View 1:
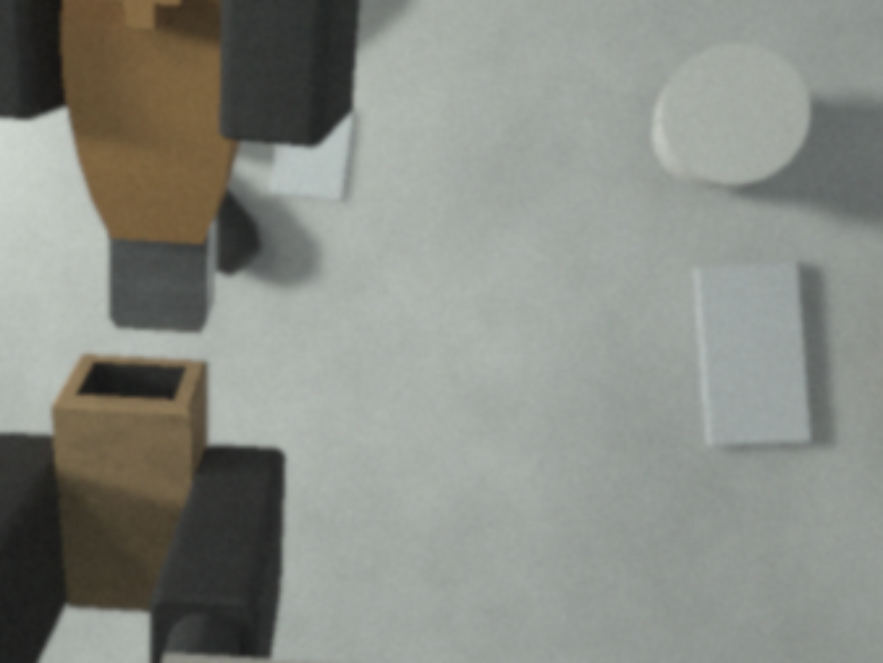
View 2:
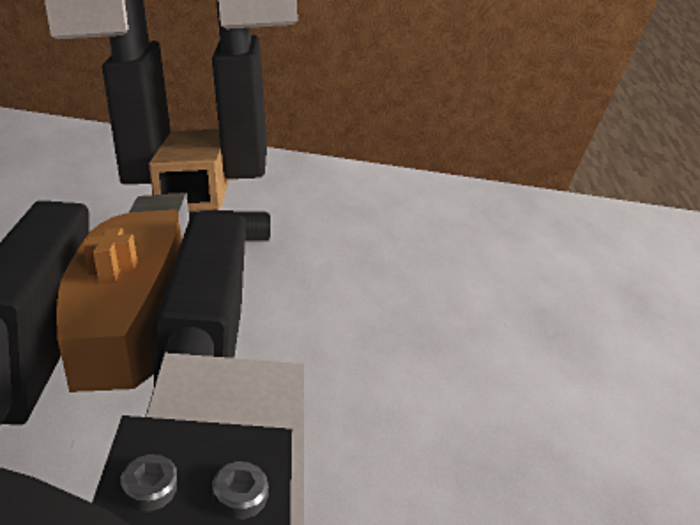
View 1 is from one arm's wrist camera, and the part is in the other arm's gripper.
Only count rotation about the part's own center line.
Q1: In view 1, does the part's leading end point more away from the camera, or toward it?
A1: away
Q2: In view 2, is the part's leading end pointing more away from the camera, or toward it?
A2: away
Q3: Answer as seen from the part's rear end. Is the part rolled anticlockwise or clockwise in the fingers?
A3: anticlockwise
